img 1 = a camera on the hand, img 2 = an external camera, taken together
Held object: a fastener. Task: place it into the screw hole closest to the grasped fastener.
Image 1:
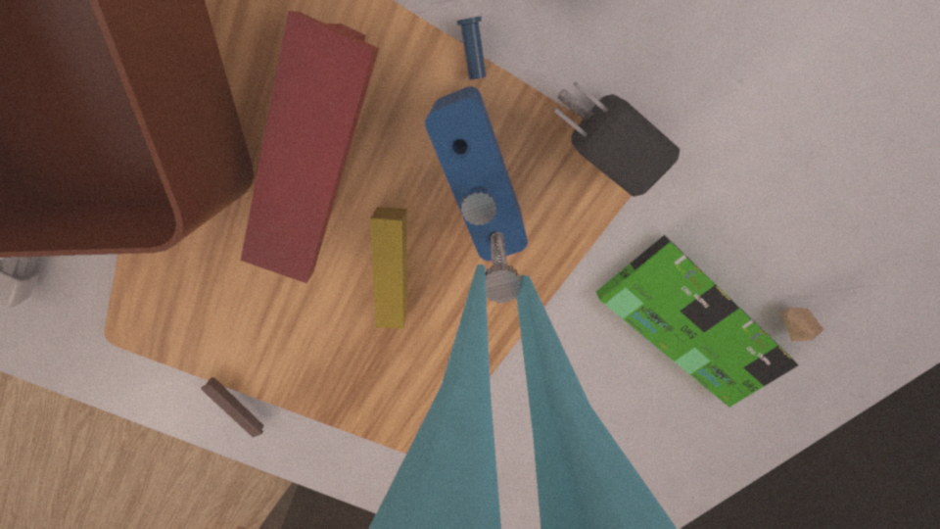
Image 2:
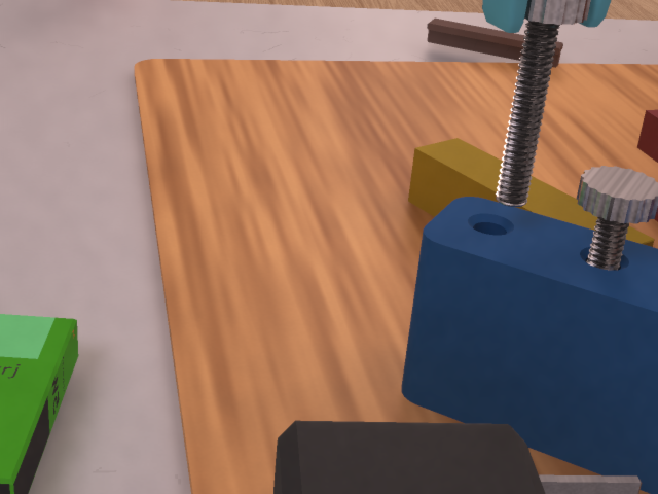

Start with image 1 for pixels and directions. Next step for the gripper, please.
Shift the fastener 1 mm left and 4 mm to the far side. Then guide it straight in.
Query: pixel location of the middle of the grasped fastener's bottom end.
(497, 237)
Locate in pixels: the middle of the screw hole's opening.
(495, 239)
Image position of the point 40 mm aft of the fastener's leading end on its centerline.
(501, 286)
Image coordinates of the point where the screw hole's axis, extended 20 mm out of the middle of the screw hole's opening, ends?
(497, 260)
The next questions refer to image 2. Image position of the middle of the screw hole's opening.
(490, 224)
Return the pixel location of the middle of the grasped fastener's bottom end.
(511, 200)
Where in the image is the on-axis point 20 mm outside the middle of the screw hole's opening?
(507, 127)
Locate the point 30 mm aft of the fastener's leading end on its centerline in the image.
(539, 45)
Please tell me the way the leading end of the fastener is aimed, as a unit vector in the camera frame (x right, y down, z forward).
[-0.08, 0.88, 0.47]
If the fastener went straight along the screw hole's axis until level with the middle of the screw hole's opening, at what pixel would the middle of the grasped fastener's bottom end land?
(505, 232)
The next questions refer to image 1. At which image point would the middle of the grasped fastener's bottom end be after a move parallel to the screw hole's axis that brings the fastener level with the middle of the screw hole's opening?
(496, 231)
